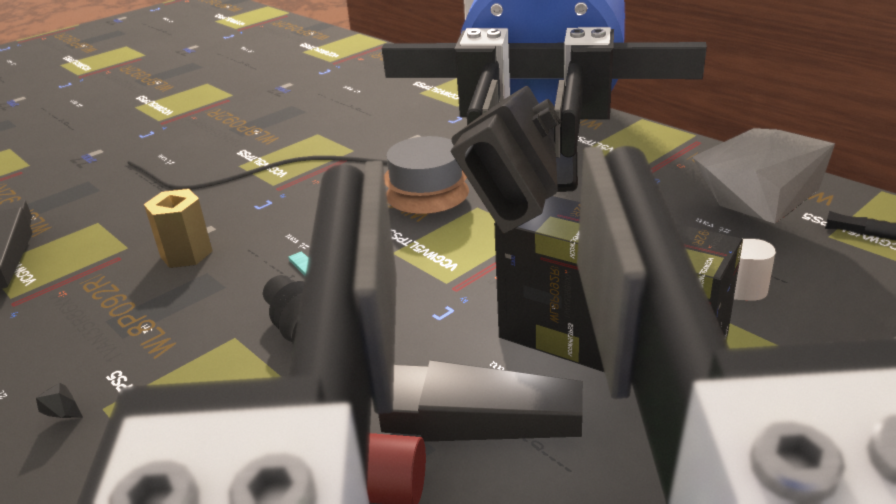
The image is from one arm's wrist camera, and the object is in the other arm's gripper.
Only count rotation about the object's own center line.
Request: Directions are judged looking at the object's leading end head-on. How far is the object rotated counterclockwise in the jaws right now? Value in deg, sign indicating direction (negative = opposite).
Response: 32
